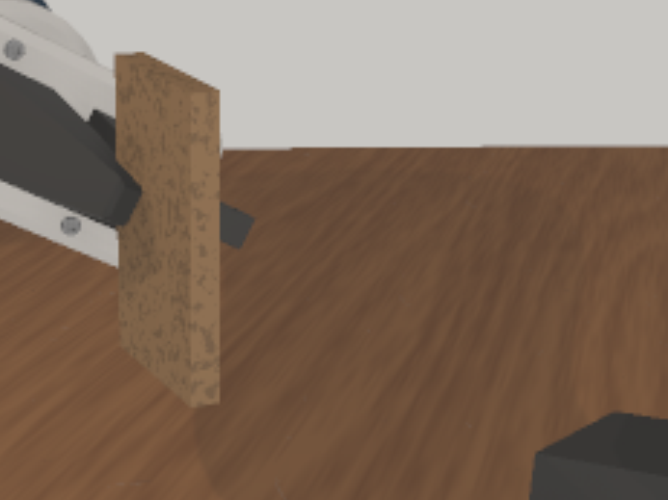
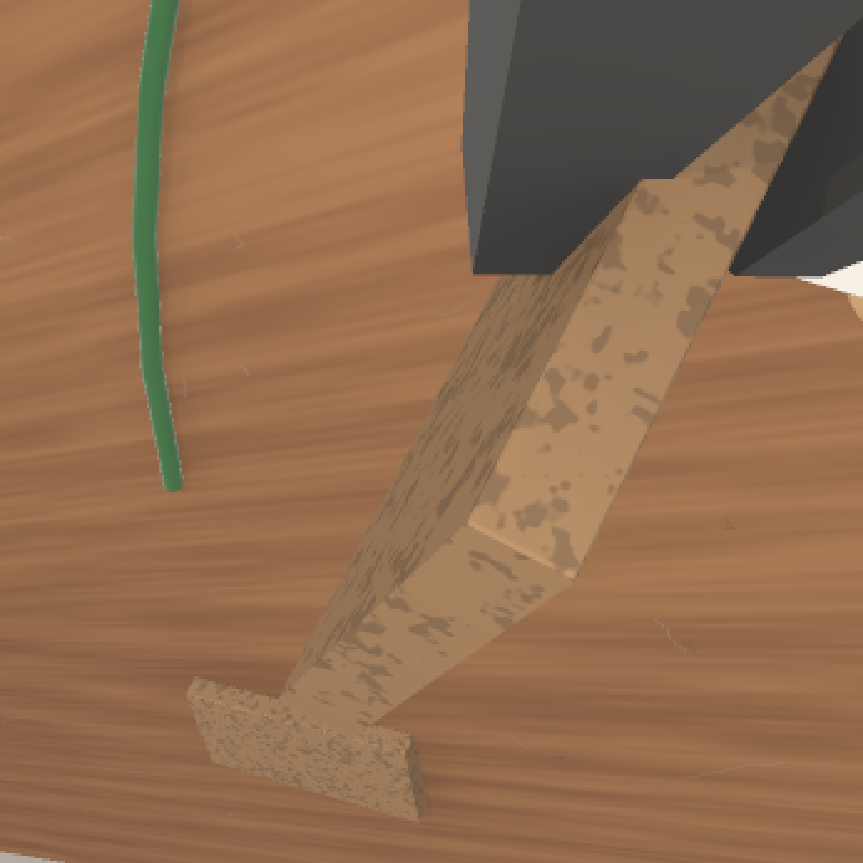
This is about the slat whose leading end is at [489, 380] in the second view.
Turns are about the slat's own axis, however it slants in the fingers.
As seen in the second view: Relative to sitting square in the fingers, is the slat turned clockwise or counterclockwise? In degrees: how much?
29 degrees clockwise
